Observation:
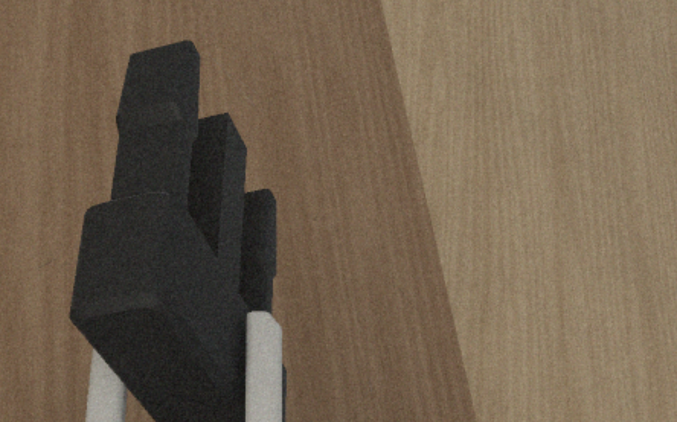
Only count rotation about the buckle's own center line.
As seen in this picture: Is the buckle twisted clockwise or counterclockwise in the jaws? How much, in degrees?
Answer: counterclockwise, 18°
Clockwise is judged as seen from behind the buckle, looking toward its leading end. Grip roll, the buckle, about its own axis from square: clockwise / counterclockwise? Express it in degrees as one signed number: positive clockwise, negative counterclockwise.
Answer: -18
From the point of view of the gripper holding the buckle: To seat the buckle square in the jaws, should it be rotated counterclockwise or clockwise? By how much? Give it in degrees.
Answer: clockwise, 18°
